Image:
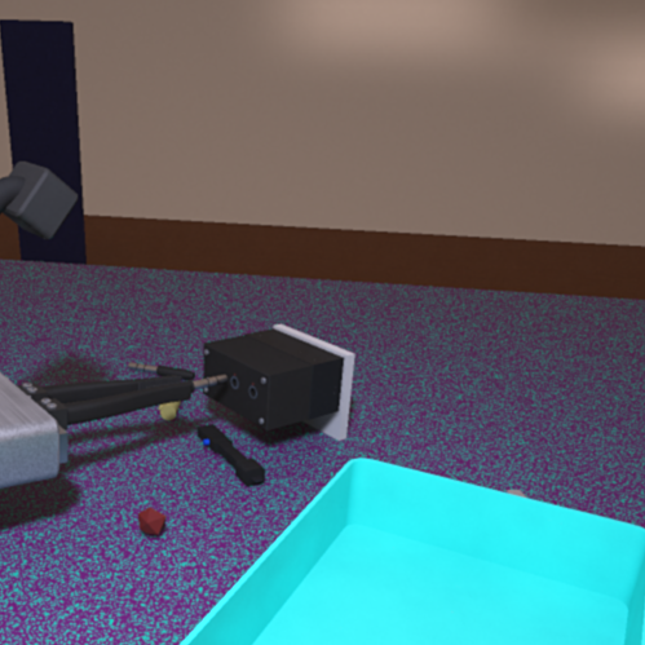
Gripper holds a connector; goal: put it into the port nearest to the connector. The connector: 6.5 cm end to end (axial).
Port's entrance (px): (234, 382)
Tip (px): (226, 378)
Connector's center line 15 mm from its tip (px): (208, 382)
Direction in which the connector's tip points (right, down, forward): [0.81, -0.24, 0.54]
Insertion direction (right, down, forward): [0.81, -0.24, 0.54]
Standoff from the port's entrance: 6.9 mm
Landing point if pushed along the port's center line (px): (233, 376)

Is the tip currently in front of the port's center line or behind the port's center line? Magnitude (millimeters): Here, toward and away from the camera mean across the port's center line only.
0.8 mm in front

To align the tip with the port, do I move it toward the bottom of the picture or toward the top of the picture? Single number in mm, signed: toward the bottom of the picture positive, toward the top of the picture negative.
4.3

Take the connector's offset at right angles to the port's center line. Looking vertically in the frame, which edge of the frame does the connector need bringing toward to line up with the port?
The bottom edge
